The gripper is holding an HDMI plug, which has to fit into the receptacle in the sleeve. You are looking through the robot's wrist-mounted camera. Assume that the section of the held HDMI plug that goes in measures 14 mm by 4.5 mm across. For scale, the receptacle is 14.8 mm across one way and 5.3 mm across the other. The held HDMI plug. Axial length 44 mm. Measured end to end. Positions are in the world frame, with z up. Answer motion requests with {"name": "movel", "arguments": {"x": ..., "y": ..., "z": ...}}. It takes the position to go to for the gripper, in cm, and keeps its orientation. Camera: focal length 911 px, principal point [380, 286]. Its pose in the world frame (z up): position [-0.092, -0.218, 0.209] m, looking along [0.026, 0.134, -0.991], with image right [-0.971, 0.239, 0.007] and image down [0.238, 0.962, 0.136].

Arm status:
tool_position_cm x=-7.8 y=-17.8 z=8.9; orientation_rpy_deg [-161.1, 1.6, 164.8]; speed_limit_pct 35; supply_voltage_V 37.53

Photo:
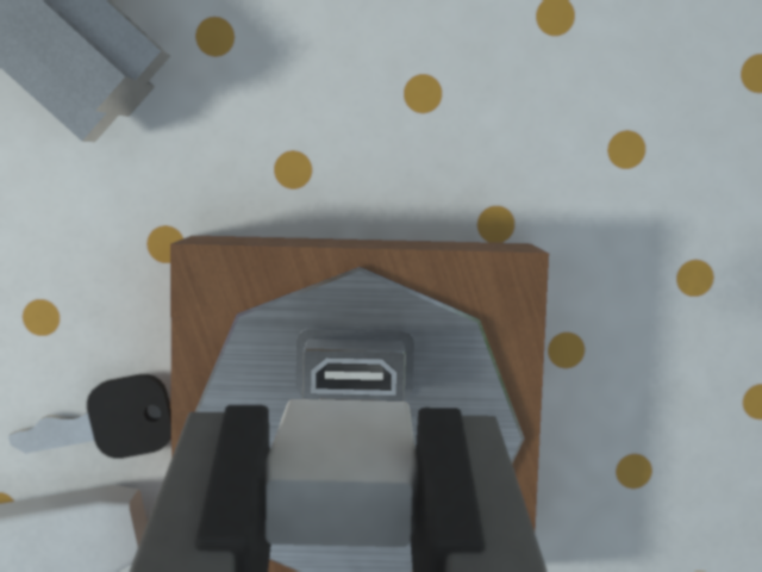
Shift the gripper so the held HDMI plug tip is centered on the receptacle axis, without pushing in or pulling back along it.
{"name": "movel", "arguments": {"x": -7.8, "y": -17.8, "z": 8.9}}

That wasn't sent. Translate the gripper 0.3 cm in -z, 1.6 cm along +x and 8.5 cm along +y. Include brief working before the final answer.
Now at x=-7.8 y=-17.8 z=8.9
Move by x=1.6 y=8.5 z=-0.3
x: -7.8 + 1.6 = -6.2
y: -17.8 + 8.5 = -9.3
z: 8.9 - 0.3 = 8.6
Answer: {"name": "movel", "arguments": {"x": -6.2, "y": -9.3, "z": 8.6}}
